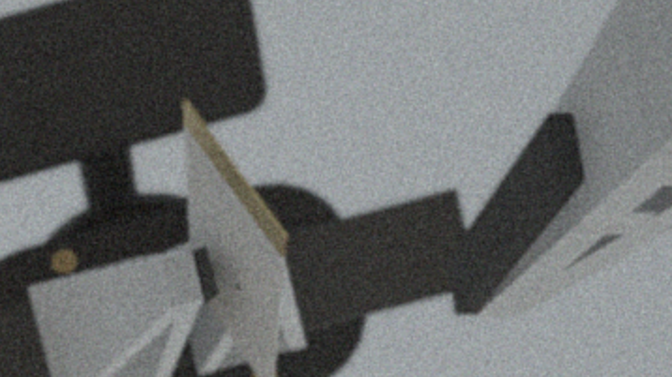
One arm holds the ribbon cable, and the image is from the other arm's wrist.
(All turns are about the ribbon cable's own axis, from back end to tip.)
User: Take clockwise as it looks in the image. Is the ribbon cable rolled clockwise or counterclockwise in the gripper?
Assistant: Counterclockwise
